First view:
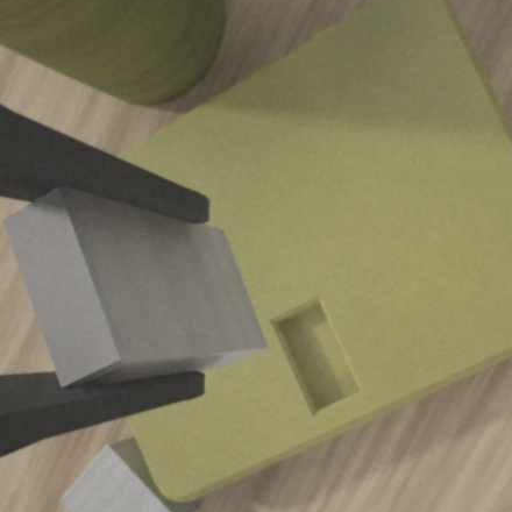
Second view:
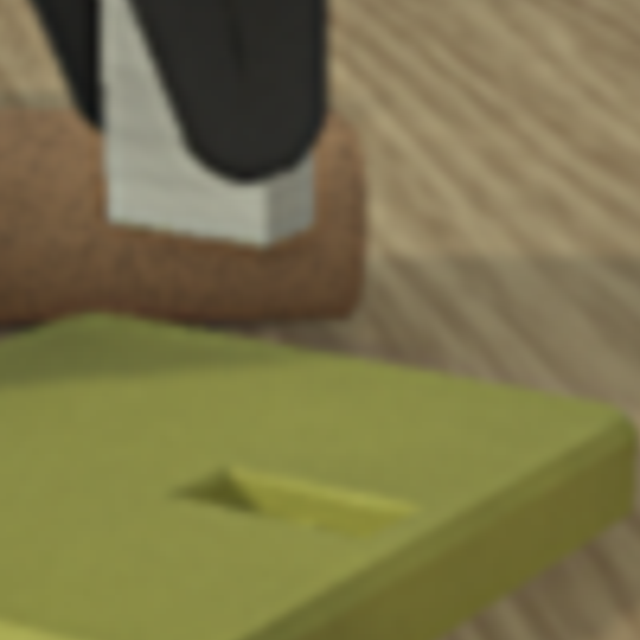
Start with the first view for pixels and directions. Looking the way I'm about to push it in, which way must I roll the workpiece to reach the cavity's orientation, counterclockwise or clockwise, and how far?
Counterclockwise, 3°.
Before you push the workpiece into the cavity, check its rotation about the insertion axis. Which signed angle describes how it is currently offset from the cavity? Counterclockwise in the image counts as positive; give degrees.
-3°
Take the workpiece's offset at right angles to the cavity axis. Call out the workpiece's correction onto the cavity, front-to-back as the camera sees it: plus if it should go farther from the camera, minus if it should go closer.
-4 mm
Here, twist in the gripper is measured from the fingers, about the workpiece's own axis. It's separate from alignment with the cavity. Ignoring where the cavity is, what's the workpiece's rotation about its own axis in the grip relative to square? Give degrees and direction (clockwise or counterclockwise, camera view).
25° counterclockwise
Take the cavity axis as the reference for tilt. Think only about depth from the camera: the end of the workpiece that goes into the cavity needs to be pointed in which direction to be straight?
Away from the camera
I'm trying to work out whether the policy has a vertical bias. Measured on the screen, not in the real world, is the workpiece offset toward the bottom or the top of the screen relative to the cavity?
Top
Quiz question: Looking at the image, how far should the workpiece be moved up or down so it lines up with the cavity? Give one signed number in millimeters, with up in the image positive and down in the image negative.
-10 mm
